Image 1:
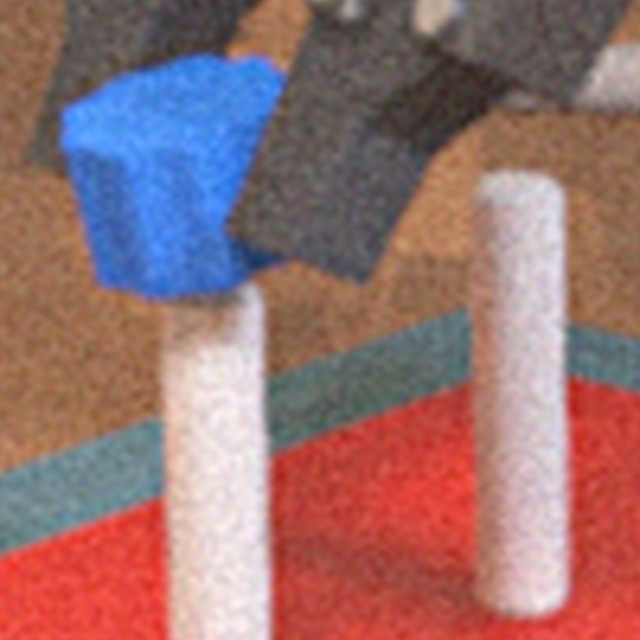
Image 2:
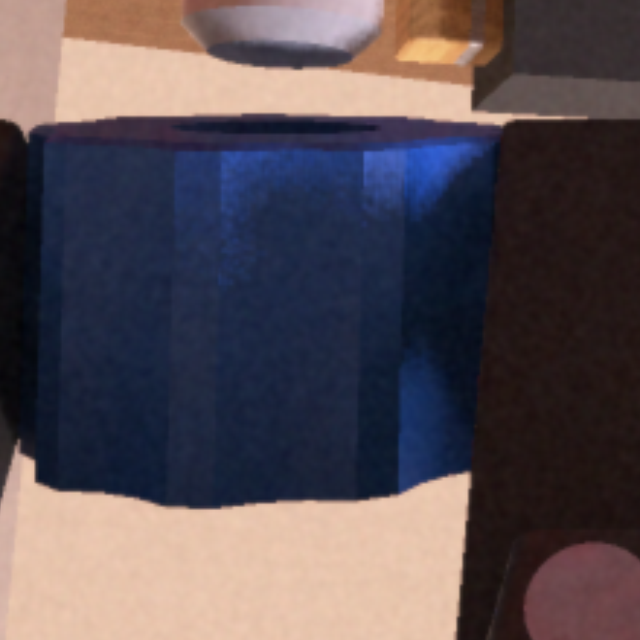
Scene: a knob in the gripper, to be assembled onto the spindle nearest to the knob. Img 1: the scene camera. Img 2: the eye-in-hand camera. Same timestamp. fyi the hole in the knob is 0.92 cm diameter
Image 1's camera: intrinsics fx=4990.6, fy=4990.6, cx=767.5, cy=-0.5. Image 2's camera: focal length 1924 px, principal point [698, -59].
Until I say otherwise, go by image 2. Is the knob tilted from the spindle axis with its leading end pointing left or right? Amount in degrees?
Left, 2°
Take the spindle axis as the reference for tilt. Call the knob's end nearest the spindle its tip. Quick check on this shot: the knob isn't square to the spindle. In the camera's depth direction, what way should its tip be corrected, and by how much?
Away from the camera, 13°
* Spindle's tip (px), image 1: [210, 282]
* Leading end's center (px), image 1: [210, 247]
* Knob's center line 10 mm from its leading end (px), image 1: [185, 147]
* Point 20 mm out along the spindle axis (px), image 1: [204, 67]
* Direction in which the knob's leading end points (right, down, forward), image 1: [0.18, 0.91, 0.37]
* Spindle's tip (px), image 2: [280, 55]
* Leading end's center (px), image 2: [277, 127]
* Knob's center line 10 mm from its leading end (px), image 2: [271, 353]
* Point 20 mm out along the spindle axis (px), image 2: [250, 518]
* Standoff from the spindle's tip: 3.3 mm
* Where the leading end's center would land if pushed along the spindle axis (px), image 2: [282, 55]
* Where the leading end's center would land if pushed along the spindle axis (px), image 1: [210, 282]
